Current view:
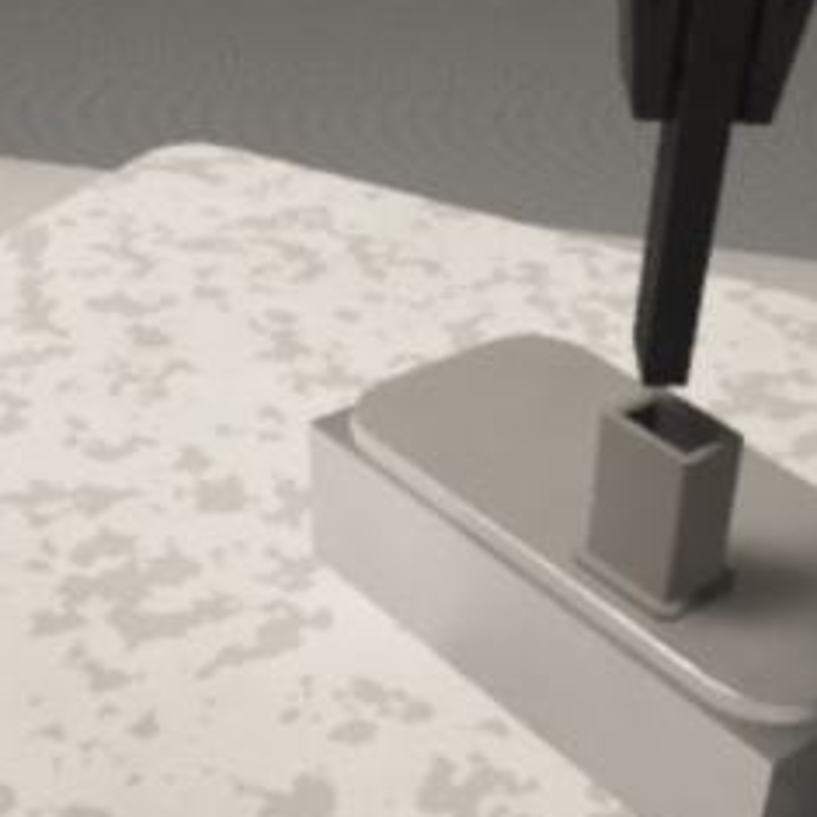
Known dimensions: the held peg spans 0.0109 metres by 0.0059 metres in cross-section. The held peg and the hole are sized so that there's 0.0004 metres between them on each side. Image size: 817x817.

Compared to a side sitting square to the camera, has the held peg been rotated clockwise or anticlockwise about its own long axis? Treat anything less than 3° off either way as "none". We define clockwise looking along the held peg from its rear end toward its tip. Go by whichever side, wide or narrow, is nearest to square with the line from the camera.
anticlockwise
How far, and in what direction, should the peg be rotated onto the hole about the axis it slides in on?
37 degrees counterclockwise
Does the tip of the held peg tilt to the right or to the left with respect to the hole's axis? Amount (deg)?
left, 1°
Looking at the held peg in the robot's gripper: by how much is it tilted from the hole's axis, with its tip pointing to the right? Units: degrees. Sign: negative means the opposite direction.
-1
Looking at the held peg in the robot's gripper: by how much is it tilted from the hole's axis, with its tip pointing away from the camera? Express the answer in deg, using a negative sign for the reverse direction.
5
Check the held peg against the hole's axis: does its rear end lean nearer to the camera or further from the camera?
nearer
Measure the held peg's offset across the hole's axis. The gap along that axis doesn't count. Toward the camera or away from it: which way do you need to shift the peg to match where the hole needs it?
Toward
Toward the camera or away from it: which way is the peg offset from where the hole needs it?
Away
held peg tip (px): (658, 365)
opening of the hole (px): (672, 423)
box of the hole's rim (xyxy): [622, 396, 722, 451]
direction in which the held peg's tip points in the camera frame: [-0.07, 0.69, 0.72]
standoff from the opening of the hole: 6.7 mm
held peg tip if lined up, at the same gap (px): (678, 378)
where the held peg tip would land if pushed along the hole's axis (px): (653, 410)
